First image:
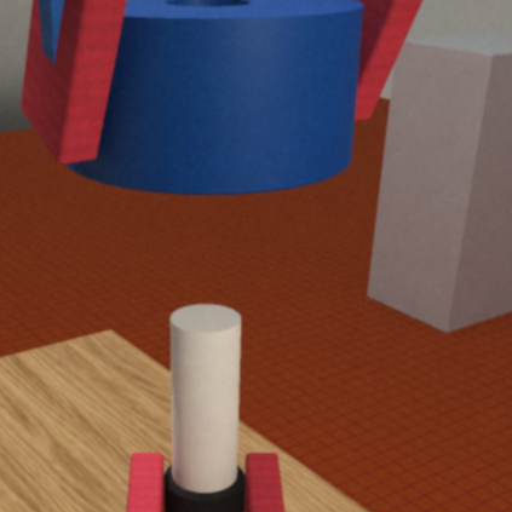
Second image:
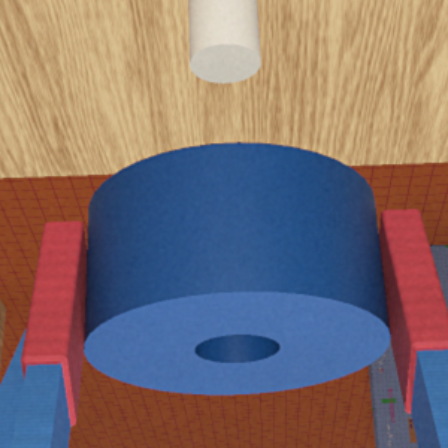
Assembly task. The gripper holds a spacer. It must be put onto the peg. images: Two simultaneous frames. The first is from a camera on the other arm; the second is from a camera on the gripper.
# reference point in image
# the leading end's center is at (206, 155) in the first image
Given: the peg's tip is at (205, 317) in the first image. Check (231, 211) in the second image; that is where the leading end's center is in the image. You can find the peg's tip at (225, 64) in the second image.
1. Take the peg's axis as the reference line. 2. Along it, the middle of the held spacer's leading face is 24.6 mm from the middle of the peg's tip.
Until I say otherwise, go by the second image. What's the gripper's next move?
It's lined up and straight, so push it straight on.
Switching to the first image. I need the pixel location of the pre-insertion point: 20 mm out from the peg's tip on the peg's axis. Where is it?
(206, 188)
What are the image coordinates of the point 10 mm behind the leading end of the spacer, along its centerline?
(207, 81)
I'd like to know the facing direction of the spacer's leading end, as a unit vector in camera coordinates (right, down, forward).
[0.00, 0.89, 0.45]
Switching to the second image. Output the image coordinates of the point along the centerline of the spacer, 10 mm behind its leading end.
(234, 278)
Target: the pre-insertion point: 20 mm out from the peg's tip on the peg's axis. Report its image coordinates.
(230, 182)
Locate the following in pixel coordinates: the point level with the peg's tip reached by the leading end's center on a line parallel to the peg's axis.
(225, 64)
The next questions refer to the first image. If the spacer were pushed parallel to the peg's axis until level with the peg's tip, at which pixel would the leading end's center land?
(205, 317)
